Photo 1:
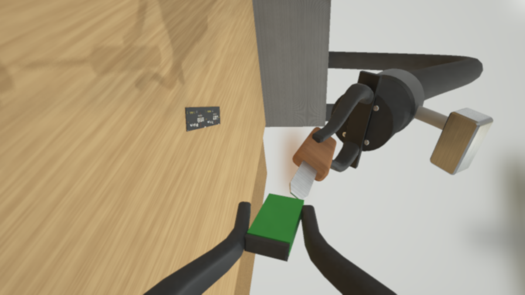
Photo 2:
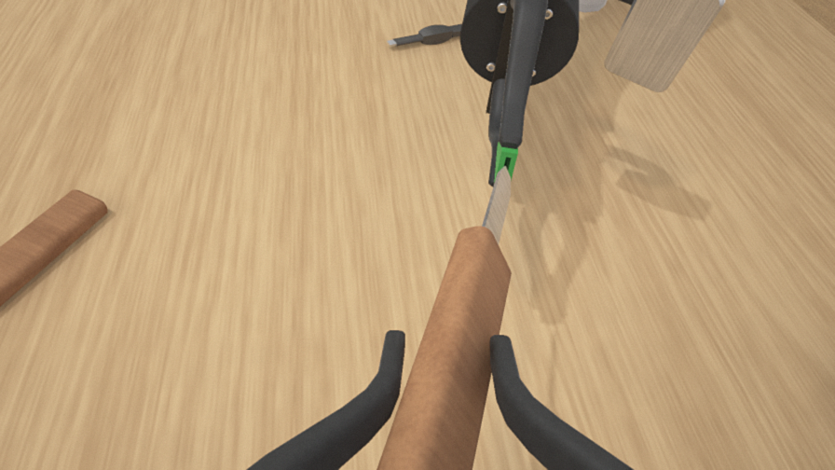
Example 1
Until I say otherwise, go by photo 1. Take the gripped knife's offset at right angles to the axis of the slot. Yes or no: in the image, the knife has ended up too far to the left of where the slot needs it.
No

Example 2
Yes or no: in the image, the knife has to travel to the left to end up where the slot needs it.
Yes

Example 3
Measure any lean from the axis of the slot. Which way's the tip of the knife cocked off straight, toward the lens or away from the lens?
Toward

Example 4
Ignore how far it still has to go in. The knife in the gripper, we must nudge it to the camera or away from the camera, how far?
Away from the camera, 1.0 mm.

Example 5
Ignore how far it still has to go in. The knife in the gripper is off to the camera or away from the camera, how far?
To the camera, 1.0 mm.
